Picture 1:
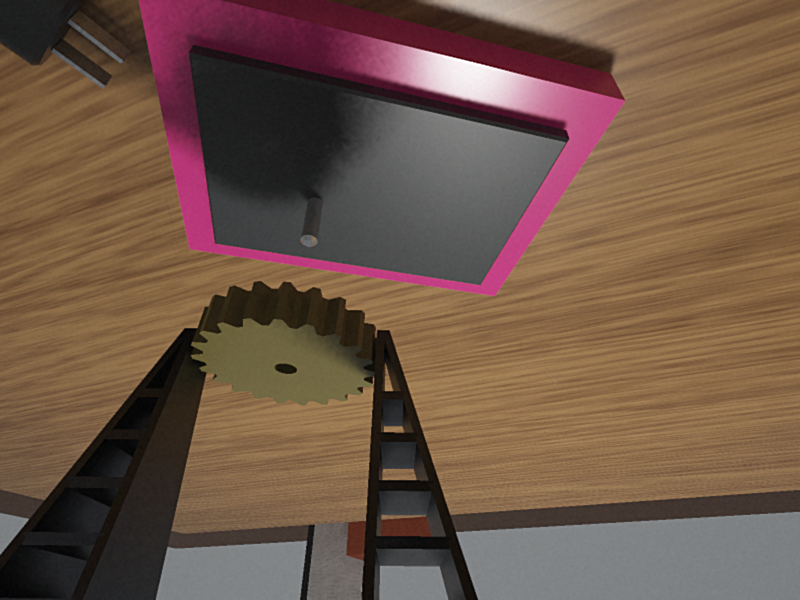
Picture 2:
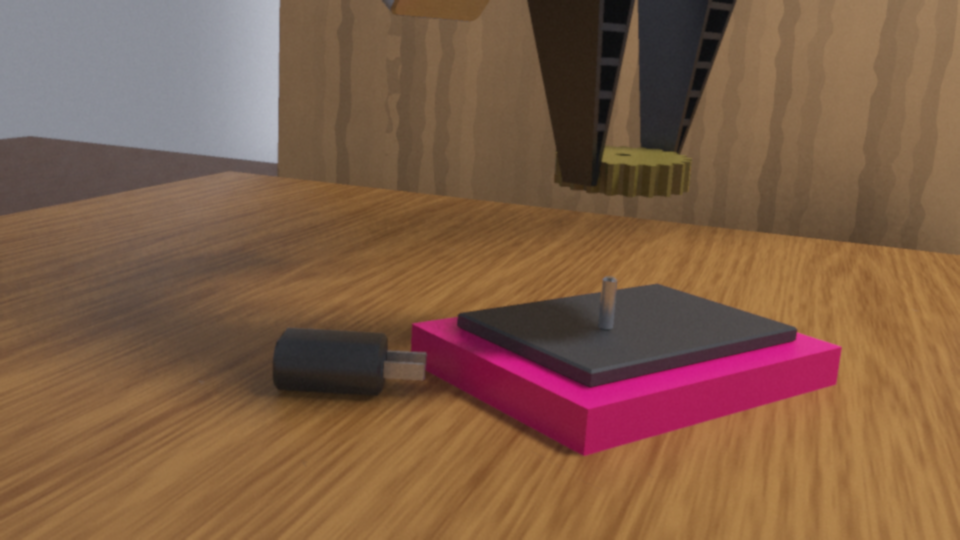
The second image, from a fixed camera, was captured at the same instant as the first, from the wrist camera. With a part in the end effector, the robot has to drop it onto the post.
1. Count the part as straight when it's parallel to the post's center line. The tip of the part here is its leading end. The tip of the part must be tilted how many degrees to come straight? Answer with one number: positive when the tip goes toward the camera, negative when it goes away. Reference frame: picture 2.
+1.6°
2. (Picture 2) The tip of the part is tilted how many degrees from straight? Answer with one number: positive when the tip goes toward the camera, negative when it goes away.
-1.6°
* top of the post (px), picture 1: [308, 243]
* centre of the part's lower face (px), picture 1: [293, 334]
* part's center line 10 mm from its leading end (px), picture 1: [286, 363]
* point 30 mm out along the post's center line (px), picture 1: [296, 313]
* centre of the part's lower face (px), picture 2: [620, 184]
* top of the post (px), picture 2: [610, 277]
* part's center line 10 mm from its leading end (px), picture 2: [622, 159]
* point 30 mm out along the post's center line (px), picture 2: [617, 202]
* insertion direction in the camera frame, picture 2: [-0.06, 0.97, 0.23]
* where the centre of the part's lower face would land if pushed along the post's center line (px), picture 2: [611, 277]
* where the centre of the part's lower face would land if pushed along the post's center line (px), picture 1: [308, 245]
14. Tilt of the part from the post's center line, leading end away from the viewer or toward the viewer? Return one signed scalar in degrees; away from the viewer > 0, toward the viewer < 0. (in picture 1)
-0.8
